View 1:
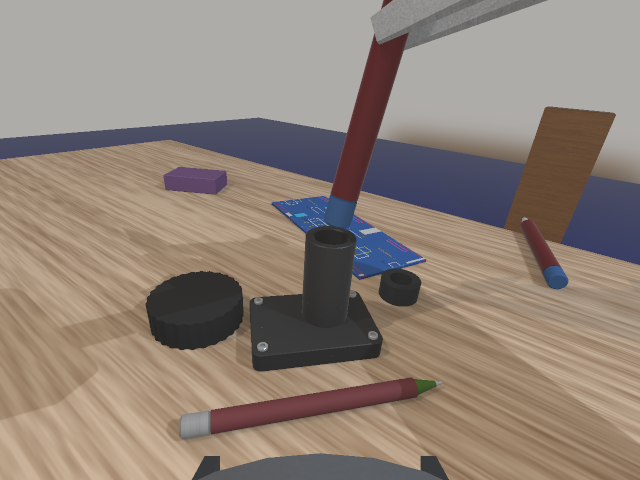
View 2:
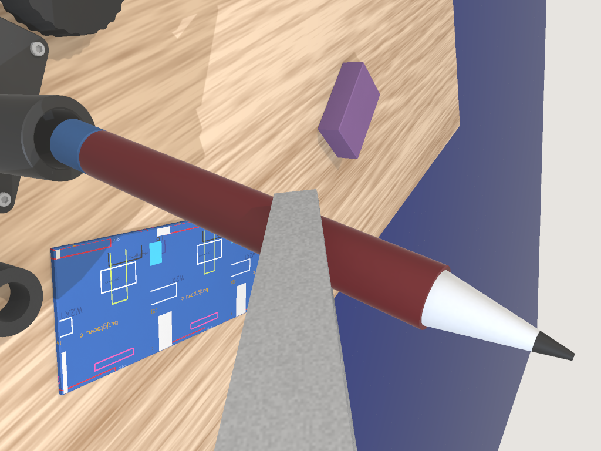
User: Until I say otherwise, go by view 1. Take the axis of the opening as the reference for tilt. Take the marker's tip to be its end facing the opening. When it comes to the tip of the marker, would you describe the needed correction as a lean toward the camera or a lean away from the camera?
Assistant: Away

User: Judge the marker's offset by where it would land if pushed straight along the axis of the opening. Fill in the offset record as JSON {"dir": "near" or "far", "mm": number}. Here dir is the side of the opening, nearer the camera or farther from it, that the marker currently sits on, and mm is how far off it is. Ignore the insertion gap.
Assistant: {"dir": "near", "mm": 3.1}

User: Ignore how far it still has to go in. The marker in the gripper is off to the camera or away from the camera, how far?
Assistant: To the camera, 3.1 mm.

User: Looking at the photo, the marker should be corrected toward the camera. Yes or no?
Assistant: No

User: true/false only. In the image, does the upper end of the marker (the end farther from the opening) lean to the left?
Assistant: false

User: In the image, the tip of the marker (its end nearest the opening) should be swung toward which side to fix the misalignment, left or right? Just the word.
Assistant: right

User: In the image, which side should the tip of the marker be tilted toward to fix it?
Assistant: Right

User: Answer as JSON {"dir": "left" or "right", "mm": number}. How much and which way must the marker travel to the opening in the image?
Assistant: {"dir": "left", "mm": 2.1}

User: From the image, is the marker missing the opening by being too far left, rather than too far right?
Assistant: No

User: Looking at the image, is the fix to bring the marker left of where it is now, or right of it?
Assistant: The fix is to bring it left.
